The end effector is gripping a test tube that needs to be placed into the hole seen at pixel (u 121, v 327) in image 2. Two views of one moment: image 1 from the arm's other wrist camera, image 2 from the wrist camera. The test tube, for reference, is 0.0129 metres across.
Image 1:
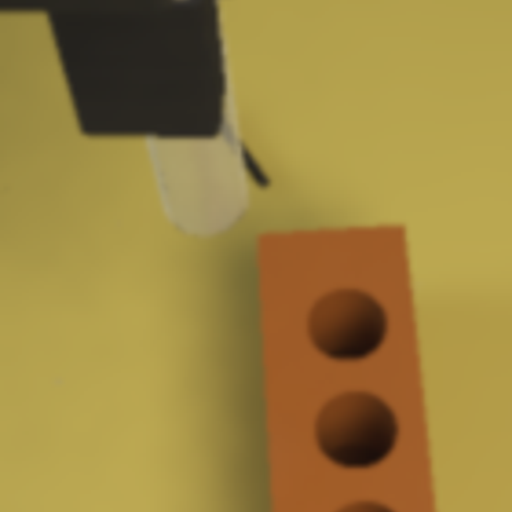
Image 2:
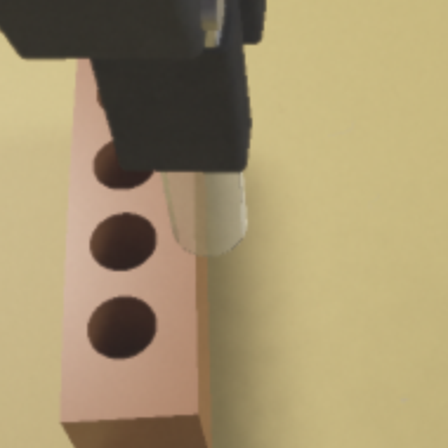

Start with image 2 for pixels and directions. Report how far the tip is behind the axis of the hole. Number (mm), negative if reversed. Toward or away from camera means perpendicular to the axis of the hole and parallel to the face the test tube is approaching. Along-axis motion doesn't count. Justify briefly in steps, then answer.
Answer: Image 2: tip at [209, 227], hole at [121, 327]
Image 1: tip at [206, 202], hole at [347, 324]
Let g be the gap along the axis, d the offset away from image 2's camera, and s the offset to the right in image 2
s ≈ 20.5 mm
In image 2 it looks 11.1 mm out along the axis: 0.47 g + 0.88 d - 0.08 s = 11.1
In image 1 it looks 18.4 mm out along the axis: 0.44 g - 0.85 d - 0.27 s = 18.4
Solving: g = 40.5 mm, d = -7.2 mm
Answer: -7.2
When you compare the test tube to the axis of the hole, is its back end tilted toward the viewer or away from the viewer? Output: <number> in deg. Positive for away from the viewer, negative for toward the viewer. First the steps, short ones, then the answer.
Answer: Tip at [209, 227]
10 mm back along its center line: [205, 195]
If it were straight, that would be at [204, 195]
The difference has a component of 0.4 px toward the viewer
At about 5.09 px/mm, that's 0.4 / 5.09 = 0.1 mm
Its back end leans asin(0.1 / 10) = 1° that way, so its tip points away from the viewer
Answer: -1
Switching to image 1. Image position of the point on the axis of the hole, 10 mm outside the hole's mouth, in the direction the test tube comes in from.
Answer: [347, 298]
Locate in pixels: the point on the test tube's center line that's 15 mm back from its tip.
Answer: [195, 147]
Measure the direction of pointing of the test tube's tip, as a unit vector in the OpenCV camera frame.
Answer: [0.05, 0.36, 0.93]
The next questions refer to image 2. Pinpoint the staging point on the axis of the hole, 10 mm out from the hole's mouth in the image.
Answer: [113, 304]
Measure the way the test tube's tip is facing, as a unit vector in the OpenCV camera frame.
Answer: [0.00, 0.35, 0.94]
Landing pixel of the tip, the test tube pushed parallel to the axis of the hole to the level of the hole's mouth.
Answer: [227, 331]
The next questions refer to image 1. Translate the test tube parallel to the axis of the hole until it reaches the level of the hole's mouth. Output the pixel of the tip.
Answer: [227, 319]
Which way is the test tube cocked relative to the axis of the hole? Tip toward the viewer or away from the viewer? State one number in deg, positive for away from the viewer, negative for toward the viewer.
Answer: 0
